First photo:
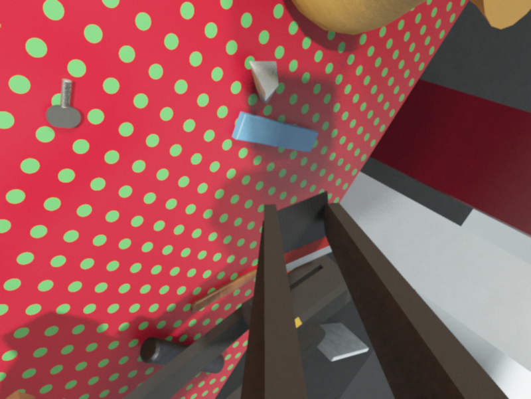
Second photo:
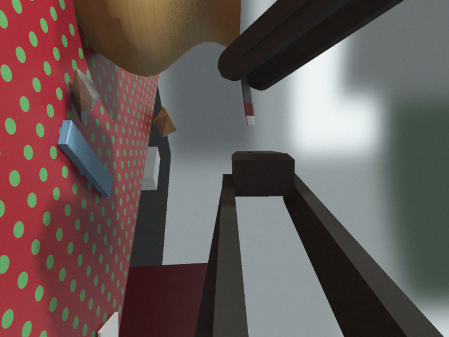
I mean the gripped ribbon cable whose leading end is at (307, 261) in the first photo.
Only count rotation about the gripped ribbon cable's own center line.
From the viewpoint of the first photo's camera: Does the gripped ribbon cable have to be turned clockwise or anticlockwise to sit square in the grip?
Clockwise
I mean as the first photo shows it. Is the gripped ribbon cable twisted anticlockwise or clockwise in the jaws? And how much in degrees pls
Anticlockwise, 21 degrees
